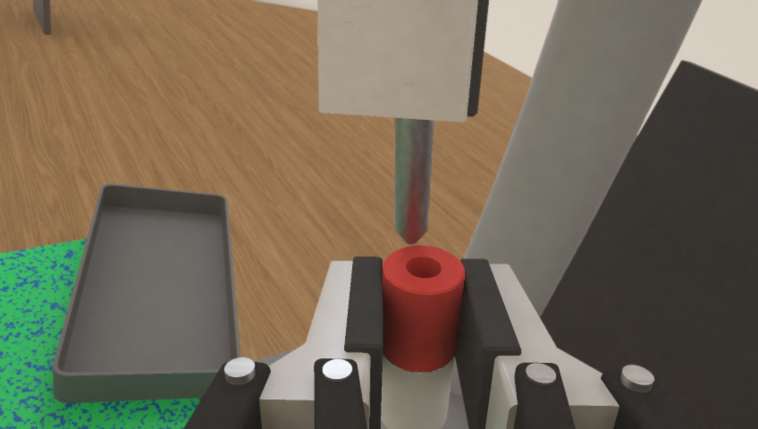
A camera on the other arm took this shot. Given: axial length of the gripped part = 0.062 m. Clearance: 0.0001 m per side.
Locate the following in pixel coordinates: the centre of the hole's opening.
[423, 267]
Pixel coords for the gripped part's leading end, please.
[411, 239]
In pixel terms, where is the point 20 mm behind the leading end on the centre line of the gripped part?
[412, 171]
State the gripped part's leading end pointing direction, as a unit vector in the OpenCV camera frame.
[0.03, 0.71, 0.70]
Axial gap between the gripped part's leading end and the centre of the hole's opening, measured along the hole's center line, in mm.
1 mm
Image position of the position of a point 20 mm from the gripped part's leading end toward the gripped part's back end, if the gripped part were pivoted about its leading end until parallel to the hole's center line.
[416, 158]
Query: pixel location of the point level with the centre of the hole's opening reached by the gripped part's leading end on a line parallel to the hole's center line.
[411, 241]
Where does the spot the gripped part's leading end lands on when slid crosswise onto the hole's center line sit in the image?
[423, 265]
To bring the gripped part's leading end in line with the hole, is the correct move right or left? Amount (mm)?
3 mm right
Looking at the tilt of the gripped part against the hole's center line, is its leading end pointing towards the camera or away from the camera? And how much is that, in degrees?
14 deg away
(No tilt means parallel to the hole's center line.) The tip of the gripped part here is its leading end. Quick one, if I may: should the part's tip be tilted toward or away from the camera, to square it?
Toward
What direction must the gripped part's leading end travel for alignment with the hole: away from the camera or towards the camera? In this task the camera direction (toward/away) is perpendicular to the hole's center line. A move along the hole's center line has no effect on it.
Towards
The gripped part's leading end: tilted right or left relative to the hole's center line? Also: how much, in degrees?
1 deg right
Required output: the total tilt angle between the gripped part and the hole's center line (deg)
14
